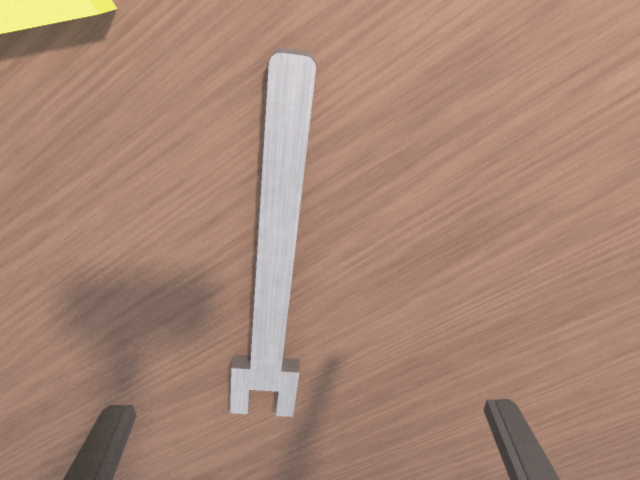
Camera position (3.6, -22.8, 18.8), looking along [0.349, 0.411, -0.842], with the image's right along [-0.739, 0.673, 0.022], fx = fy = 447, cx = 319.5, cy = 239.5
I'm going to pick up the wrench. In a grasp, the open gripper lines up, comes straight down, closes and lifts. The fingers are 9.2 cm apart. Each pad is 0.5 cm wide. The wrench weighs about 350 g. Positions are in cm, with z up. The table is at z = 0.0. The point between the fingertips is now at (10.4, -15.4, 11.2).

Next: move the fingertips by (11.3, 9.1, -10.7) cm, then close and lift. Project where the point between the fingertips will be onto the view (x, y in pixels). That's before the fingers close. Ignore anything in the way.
(277, 408)

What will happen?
It swings in the fingers, since they grip too far from its center of mass.
